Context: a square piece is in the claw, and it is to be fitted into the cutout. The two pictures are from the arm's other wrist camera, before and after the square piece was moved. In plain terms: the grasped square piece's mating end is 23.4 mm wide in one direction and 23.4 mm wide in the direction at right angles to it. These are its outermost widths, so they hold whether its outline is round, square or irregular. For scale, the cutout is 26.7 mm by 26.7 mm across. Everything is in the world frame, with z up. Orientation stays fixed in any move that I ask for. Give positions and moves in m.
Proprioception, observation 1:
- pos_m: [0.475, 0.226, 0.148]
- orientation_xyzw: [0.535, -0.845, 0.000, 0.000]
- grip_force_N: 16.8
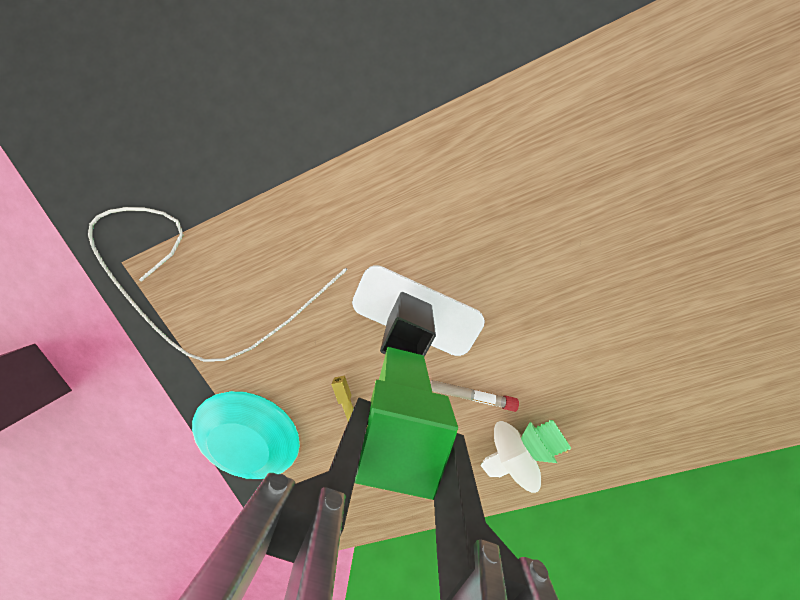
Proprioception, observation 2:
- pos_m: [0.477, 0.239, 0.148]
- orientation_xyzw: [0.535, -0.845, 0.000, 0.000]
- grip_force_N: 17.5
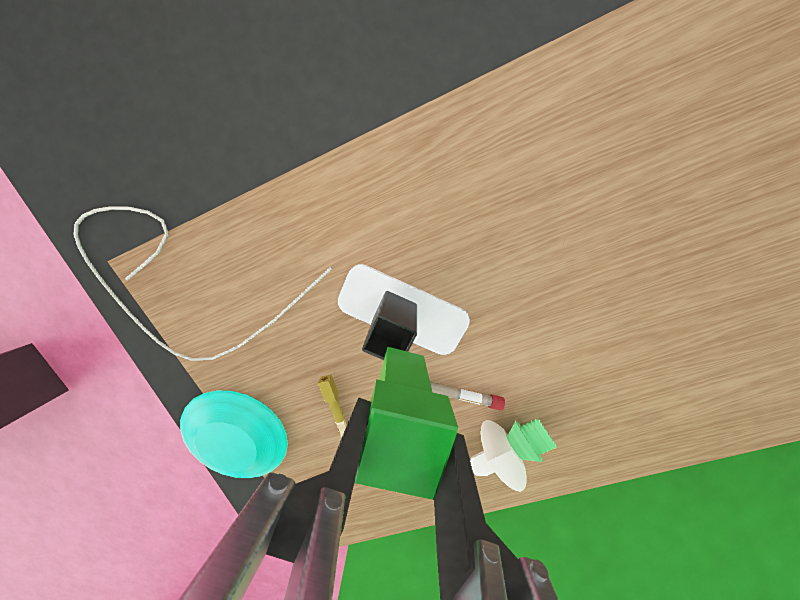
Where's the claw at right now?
[0.477, 0.239, 0.148]
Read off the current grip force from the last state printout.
17.5 N
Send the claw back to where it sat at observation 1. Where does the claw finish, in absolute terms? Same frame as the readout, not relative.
[0.475, 0.226, 0.148]
